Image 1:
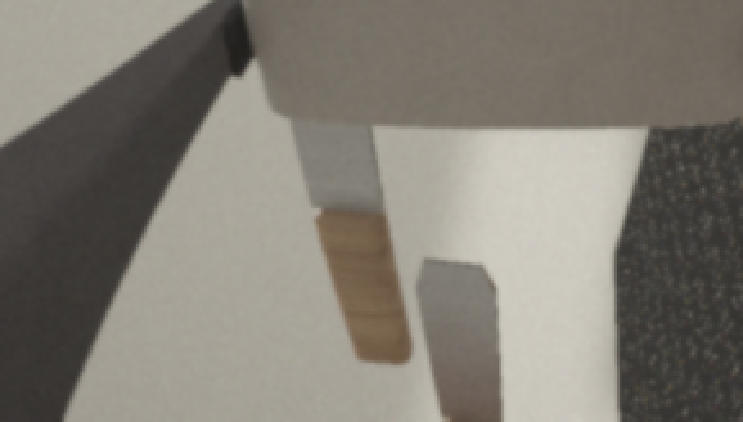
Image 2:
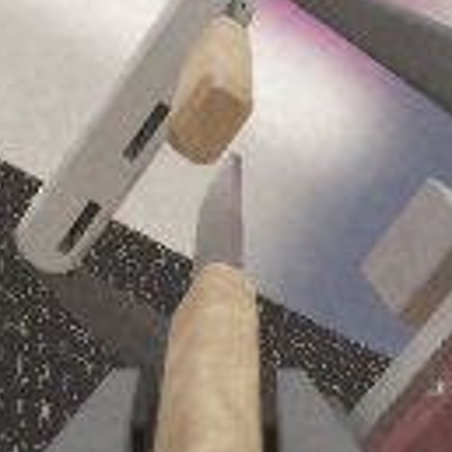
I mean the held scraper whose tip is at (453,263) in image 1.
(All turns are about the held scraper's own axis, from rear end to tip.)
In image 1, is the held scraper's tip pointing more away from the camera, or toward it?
Toward

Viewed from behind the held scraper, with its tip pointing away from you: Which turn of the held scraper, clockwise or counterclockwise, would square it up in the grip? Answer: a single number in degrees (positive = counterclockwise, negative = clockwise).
30

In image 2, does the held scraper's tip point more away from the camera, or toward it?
Away
